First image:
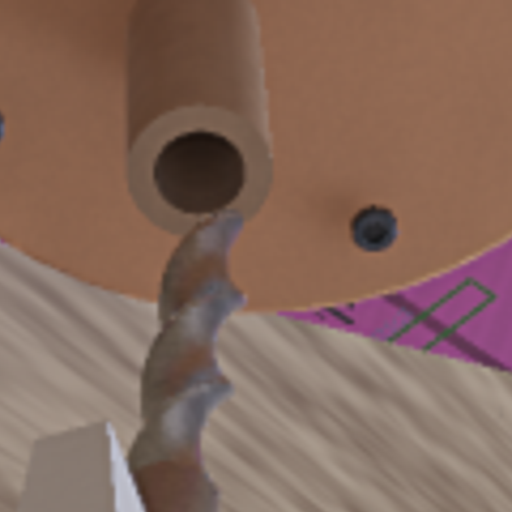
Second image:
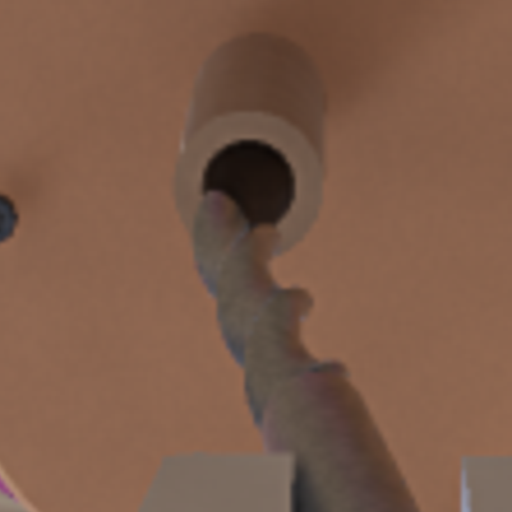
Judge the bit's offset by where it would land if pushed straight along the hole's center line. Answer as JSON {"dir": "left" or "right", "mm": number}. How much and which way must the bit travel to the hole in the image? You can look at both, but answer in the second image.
{"dir": "right", "mm": 1.0}
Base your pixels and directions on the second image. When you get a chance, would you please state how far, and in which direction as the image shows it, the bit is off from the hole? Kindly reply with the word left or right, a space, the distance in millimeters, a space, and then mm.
left 1.0 mm
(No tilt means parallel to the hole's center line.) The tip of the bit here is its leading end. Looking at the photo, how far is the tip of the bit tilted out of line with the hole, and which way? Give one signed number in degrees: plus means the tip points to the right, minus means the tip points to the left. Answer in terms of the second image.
-8°
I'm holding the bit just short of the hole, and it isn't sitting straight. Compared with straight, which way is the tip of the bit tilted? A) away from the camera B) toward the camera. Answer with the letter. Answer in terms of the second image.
A
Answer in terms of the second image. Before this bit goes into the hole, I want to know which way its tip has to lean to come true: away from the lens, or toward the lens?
Toward the lens
